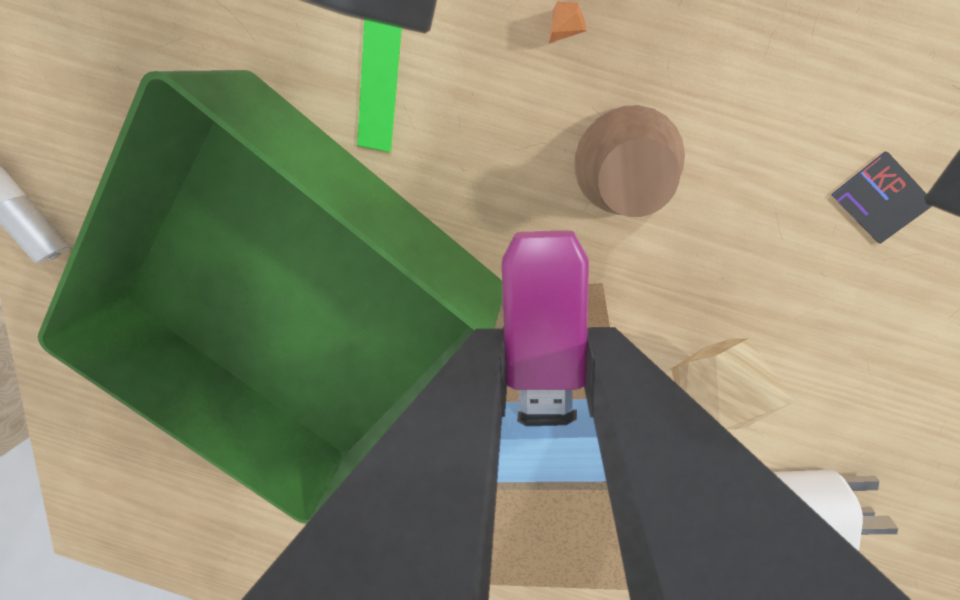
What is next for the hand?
Tilt the held item's rear end 6° to the left and 2° nearer to the camera, pivoting on its leading end. Turn it 4° clockwise, as seen from its rear end. Then guide it straight in.
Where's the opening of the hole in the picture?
(546, 418)
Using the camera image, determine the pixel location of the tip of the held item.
(545, 410)
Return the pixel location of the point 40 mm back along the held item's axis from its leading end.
(544, 268)
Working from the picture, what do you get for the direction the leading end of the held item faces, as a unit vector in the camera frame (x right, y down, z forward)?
[0.05, 0.93, 0.37]
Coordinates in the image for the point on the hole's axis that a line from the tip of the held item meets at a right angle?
(545, 410)
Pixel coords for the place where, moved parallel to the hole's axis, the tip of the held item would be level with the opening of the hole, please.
(546, 417)
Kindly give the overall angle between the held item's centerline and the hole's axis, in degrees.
7°
